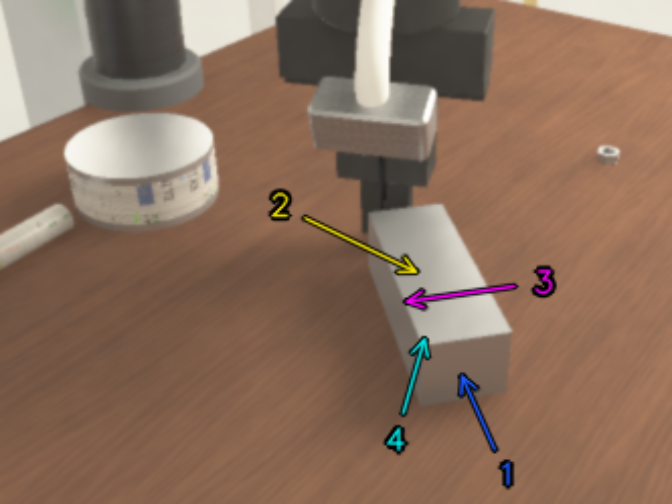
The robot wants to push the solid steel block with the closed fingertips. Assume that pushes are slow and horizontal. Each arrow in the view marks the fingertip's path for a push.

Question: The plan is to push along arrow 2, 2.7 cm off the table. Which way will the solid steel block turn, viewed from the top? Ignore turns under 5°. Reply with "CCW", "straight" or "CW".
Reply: CW
